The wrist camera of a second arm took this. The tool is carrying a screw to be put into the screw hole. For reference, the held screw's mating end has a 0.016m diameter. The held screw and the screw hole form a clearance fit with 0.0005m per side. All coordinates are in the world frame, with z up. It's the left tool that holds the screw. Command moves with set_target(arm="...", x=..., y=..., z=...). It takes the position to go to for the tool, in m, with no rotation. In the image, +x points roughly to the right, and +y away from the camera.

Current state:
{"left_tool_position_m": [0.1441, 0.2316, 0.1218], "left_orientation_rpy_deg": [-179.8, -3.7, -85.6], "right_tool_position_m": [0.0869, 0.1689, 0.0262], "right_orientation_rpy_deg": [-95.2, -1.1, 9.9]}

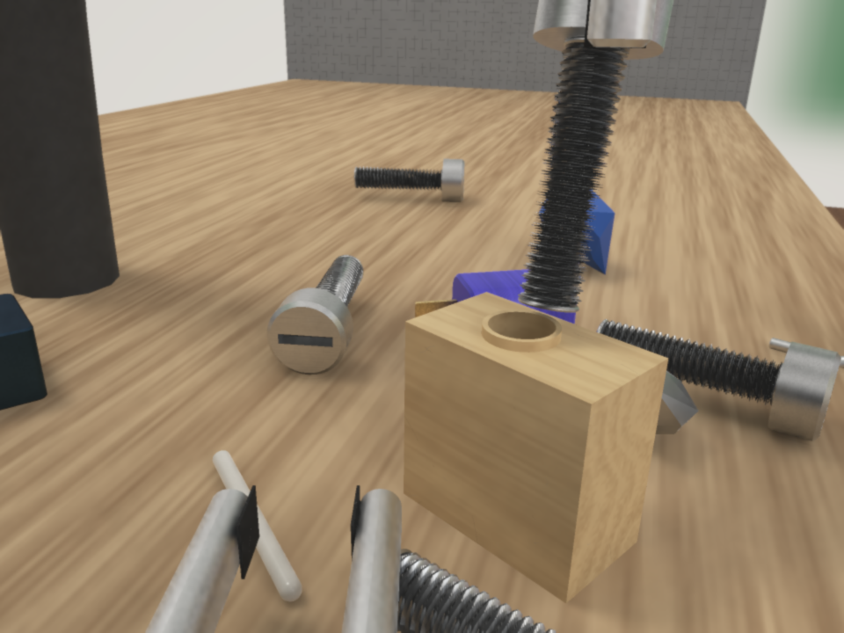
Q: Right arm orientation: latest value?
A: [-95.2, -1.1, 9.9]
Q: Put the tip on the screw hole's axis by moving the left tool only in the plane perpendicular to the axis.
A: set_target(arm="left", x=0.1380, y=0.2282, z=0.1218)
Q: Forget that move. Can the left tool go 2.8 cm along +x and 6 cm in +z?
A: set_target(arm="left", x=0.1721, y=0.2316, z=0.1818)
